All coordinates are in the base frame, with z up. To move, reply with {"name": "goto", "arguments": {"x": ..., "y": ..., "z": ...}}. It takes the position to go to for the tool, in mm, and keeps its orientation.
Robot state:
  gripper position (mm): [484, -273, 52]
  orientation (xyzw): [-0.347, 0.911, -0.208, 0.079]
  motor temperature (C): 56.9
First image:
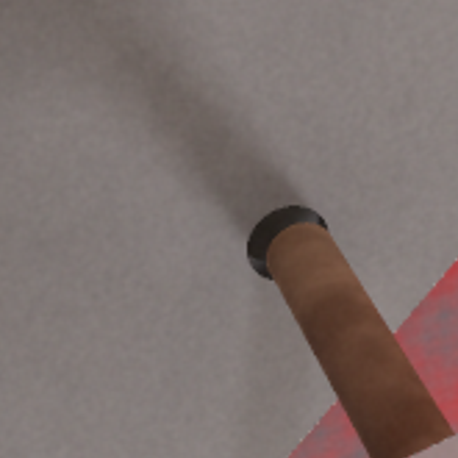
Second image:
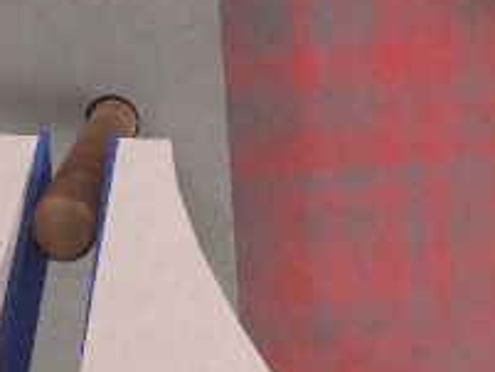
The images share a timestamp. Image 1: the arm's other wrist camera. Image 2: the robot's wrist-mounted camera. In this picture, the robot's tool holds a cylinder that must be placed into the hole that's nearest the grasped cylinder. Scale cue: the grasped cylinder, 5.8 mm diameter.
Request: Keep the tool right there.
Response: {"name": "goto", "arguments": {"x": 484, "y": -273, "z": 52}}
